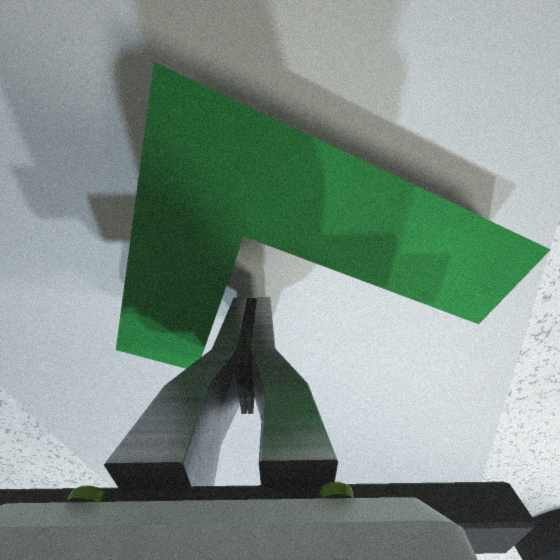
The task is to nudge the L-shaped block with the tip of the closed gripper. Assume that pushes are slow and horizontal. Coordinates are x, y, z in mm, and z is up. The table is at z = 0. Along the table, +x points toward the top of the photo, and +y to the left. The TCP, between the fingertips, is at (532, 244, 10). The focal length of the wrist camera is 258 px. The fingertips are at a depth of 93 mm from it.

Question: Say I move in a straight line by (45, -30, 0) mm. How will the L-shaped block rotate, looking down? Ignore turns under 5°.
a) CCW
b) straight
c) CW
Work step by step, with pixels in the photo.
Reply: The push goes from (253, 320) to (352, 191).
In the photo, it goes mostly up.
The center of mass is at (286, 237).
The push's line passes right of the center of mass.
Pushing up, right of the center of mass, turns it counterclockwise.
Answer: a
